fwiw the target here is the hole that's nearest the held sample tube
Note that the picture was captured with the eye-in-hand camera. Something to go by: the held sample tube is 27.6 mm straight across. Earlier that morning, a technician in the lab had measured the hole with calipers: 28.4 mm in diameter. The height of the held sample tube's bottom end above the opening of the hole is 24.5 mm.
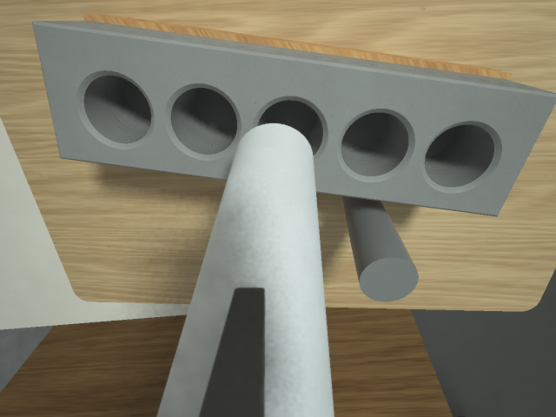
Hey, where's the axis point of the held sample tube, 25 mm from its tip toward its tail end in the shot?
(270, 199)
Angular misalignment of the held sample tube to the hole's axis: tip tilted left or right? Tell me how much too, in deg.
1° left
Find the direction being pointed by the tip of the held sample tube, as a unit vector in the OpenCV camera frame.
[0.04, -0.61, 0.79]
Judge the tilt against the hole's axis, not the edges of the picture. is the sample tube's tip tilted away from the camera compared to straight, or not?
no
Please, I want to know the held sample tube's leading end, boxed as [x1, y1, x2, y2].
[240, 126, 309, 187]
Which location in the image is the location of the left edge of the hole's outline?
(256, 131)
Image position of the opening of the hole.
(289, 135)
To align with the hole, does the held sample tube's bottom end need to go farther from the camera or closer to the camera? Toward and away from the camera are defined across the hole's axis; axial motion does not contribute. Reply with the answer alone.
closer
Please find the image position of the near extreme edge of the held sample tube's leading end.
(278, 126)
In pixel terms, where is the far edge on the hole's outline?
(285, 167)
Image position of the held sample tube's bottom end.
(274, 158)
